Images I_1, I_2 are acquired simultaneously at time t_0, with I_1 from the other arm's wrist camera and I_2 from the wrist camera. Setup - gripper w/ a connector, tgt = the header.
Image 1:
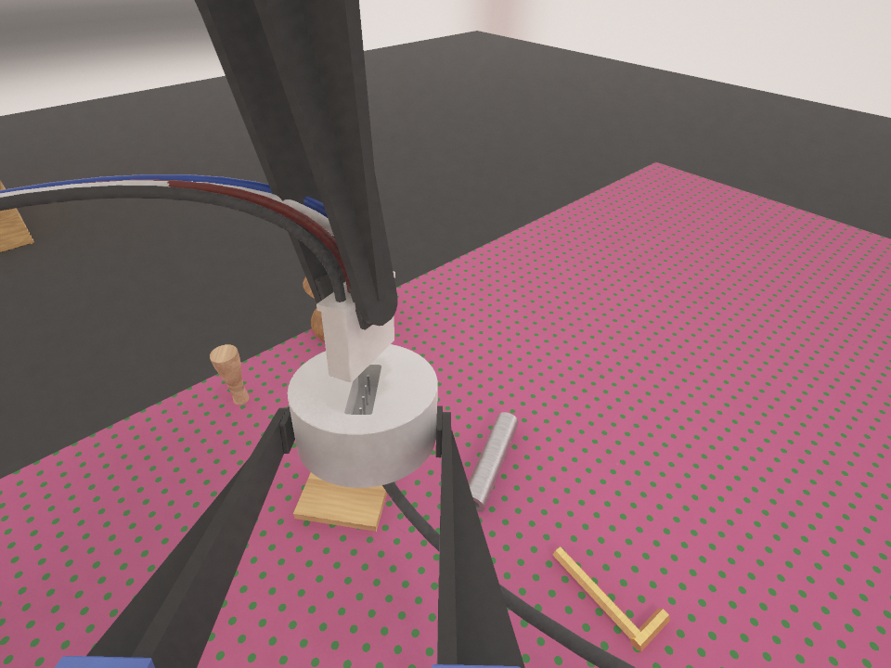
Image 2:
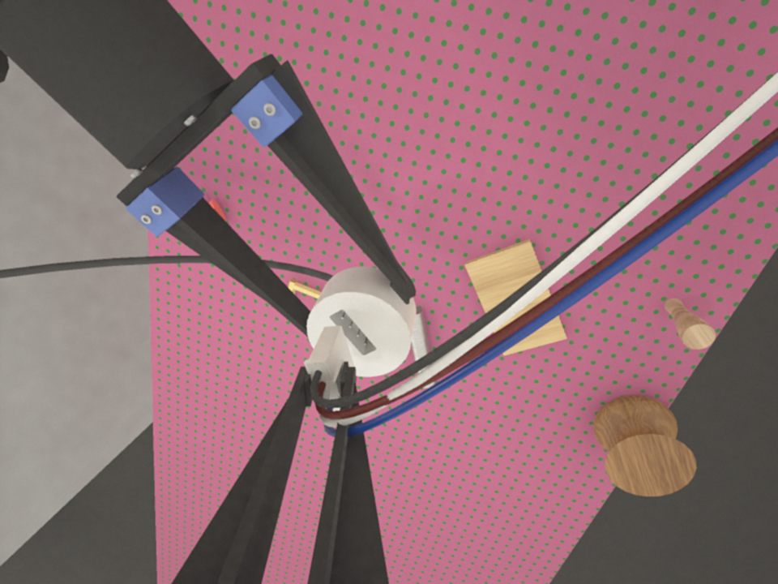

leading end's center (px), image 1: [363, 357]
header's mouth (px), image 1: [364, 387]
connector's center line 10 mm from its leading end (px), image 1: [361, 330]
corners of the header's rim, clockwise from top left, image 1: [357, 364], [382, 364], [372, 415], [343, 414]
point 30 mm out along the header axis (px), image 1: [358, 312]
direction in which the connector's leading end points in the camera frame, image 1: [-0.02, 0.85, 0.53]
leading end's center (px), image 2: [340, 349]
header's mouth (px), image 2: [353, 333]
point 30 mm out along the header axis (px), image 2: [337, 375]
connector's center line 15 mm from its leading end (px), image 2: [331, 372]
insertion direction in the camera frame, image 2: [0.16, -0.53, 0.83]
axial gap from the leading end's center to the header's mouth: 15 mm
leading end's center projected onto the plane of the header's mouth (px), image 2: [348, 330]
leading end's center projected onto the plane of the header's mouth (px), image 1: [366, 392]

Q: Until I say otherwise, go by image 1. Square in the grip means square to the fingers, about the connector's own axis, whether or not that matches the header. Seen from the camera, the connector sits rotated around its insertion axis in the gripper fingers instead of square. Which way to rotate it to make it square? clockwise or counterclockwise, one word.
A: clockwise

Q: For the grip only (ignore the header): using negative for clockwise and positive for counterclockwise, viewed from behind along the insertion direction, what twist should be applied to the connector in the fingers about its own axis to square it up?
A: -12°

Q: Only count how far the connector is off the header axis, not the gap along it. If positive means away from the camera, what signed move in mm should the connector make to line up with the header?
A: +3 mm

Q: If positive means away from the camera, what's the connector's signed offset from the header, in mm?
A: -3 mm

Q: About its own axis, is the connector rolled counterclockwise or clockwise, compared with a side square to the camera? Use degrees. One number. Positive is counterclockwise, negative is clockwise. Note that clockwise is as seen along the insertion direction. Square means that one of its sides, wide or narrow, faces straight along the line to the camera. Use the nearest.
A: -35

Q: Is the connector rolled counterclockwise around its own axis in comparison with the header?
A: no

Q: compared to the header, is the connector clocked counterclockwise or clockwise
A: clockwise
